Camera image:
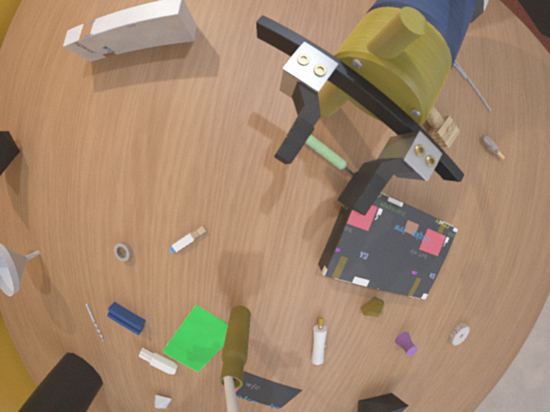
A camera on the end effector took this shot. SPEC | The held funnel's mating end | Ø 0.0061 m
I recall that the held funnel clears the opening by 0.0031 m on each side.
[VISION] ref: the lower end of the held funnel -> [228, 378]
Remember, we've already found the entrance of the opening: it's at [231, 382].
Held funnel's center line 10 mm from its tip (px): [230, 392]
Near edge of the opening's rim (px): [231, 377]
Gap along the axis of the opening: 17.4 mm
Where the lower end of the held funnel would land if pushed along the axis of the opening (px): [231, 357]
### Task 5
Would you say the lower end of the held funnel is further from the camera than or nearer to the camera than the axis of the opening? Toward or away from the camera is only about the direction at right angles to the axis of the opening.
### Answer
Nearer
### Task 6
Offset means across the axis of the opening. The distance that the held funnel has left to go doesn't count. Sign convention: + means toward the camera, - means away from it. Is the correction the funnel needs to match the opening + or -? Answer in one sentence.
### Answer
The correction is -.
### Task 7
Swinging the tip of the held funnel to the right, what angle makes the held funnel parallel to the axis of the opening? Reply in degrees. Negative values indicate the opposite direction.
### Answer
13
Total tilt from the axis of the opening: 13°
